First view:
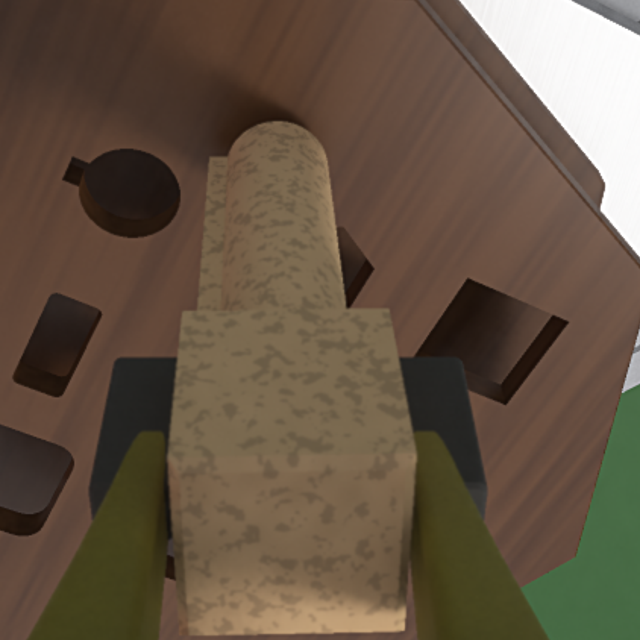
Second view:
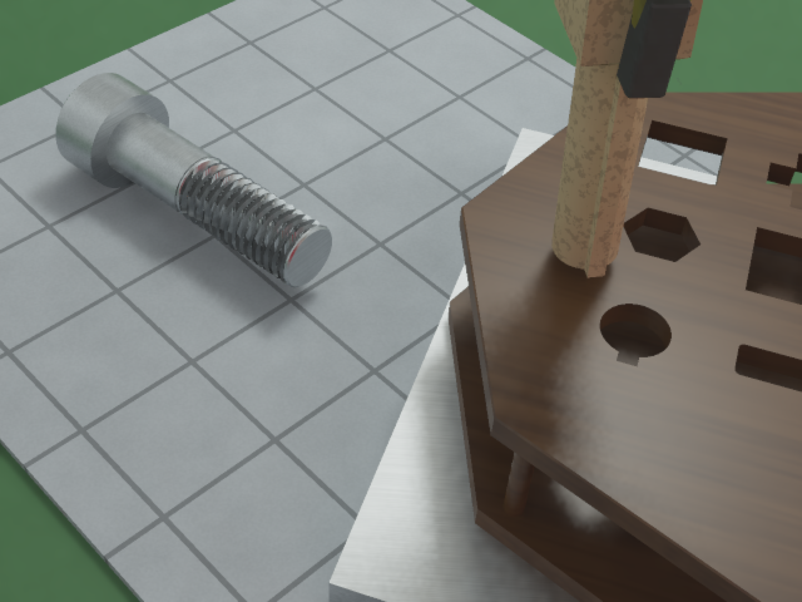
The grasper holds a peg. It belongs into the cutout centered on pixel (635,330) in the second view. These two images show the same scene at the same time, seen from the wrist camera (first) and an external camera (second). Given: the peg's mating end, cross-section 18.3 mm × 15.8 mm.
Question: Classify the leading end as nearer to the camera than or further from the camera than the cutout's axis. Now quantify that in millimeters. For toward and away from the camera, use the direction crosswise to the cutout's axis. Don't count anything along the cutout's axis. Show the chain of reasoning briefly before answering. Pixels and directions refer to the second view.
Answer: The second view: leading end at [584, 249], cutout at [635, 330]
The first view: leading end at [276, 165], cutout at [129, 194]
Let g be the gap along the axis, d the offset away from the second view's camera, and s the offset to the right in the second view
s ≈ -16.0 mm
In the second view it looks 15.0 mm out along the axis: 0.69 g + 0.72 d + 0.03 s = 15.0
In the first view it looks 21.2 mm across the axis (right is positive): 0.98 d - 0.18 s = 21.2
Solving: g = 2.9 mm, d = 18.7 mm
Final answer: further, 18.7 mm
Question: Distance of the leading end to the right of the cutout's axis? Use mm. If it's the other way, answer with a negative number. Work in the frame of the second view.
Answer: -16.0
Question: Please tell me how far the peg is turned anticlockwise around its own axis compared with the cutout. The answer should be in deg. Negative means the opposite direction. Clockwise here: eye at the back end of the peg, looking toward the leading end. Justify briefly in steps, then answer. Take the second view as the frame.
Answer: Across its leading end, its midline runs from [556, 251] to [612, 246]
Matched to the cutout, that would run from [556, 242] to [612, 255]
So it's rolled about 26° anticlockwise
Final answer: 26
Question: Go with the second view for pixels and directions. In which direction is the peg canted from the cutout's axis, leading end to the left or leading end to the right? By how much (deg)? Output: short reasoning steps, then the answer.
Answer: Leading end at [584, 249]
50 mm back along its center line: [613, 73]
If it were straight, that would be at [625, 75]
The difference has a component of 11.7 px to the left
At about 4.88 px/mm, that's 11.7 / 4.88 = 2.4 mm
Its back end leans asin(2.4 / 50) = 3° that way, so its leading end points to the right
Final answer: right, 3 degrees
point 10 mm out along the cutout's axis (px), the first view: [122, 225]
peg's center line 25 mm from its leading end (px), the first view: [279, 242]
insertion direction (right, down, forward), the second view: [-0.05, 0.68, 0.73]
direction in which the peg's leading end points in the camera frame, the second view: [-0.01, 0.69, 0.73]
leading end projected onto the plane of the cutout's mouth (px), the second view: [582, 258]
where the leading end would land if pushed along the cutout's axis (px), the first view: [276, 157]
